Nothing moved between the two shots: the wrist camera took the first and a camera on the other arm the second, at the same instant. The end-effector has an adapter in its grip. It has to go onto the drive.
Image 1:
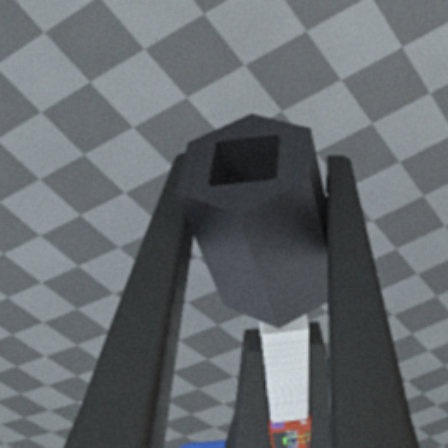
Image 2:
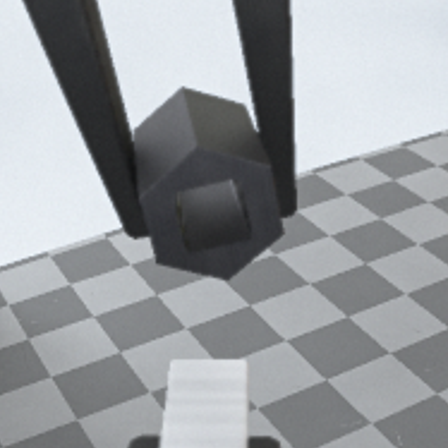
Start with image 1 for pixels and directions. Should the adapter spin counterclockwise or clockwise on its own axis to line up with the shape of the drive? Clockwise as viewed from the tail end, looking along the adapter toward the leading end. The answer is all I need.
Counterclockwise

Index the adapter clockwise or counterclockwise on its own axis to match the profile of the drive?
Counterclockwise

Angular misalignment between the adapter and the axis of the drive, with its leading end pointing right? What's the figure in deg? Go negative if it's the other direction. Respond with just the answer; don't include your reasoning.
10

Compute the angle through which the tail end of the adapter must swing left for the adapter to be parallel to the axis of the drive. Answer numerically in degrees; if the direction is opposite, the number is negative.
-10

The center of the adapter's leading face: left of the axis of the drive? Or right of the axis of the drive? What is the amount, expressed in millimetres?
Right, 0.3 mm

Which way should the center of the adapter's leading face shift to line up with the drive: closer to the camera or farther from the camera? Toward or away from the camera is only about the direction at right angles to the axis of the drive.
Farther

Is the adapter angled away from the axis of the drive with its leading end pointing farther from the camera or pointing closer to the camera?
Closer
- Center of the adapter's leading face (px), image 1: [281, 276]
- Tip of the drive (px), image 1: [282, 312]
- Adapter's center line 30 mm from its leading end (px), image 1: [251, 181]
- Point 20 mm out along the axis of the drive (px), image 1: [280, 271]
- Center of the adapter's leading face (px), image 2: [213, 216]
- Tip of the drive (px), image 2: [210, 388]
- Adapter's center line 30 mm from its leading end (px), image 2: [198, 156]
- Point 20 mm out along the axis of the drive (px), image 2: [216, 315]
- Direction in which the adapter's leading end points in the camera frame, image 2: [0.16, 0.49, -0.86]
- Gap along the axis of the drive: 34.9 mm
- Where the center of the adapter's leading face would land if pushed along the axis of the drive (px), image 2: [202, 333]
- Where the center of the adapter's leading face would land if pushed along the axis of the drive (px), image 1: [285, 349]
